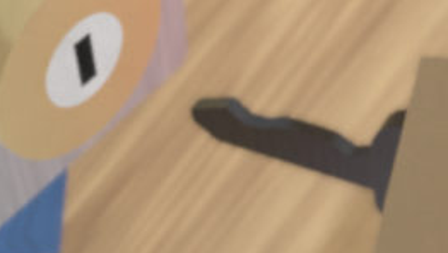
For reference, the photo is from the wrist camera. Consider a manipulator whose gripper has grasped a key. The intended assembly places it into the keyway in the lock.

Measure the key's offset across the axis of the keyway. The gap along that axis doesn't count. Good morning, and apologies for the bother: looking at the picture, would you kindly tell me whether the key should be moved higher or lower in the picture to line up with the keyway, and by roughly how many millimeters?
Lower, by 1.3 mm

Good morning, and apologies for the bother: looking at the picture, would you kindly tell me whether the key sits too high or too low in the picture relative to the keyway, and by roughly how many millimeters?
Too high, by 1.3 mm

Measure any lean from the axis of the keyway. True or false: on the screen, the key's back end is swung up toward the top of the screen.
True

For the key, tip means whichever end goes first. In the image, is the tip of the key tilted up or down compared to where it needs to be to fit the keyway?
down

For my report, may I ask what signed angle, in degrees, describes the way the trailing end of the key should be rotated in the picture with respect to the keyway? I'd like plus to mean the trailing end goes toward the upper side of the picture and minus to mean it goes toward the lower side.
-11°

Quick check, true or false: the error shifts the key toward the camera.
False

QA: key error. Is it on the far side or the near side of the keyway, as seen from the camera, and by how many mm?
Far side, 2.5 mm

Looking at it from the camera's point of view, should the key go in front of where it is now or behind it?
front
